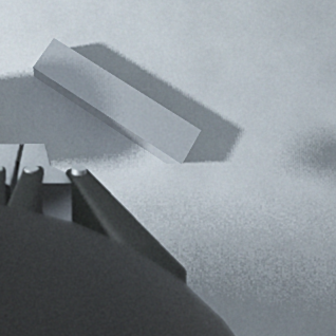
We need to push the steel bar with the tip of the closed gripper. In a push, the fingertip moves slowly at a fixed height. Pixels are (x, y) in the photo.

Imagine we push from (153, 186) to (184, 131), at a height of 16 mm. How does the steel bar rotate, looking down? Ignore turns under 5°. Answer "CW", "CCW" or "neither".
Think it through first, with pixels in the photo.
In the photo, it goes mostly up.
The center of mass is at (110, 101).
The push's line passes right of the center of mass.
Pushing up, right of the center of mass, turns it counterclockwise.
Answer: CCW
